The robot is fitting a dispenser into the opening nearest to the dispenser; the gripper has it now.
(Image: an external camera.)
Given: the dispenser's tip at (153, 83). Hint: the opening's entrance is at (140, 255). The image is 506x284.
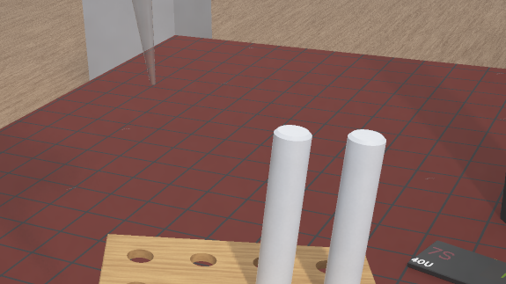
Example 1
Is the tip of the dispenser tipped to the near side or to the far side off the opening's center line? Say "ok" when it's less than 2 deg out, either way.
far side

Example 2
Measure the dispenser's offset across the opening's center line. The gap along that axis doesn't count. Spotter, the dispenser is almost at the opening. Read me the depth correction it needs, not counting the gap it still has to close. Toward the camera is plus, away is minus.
-3 mm

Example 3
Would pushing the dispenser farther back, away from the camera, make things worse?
No

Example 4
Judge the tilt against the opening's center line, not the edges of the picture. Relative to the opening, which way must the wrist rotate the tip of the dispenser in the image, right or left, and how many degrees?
Left, 9 degrees

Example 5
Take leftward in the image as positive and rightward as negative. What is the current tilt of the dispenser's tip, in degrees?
-9°
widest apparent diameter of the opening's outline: 27 px
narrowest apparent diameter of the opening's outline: 13 px
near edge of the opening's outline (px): (140, 262)
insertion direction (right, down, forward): [-0.06, 0.89, 0.46]
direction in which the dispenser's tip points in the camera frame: [0.10, 0.73, 0.67]
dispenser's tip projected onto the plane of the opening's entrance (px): (144, 260)
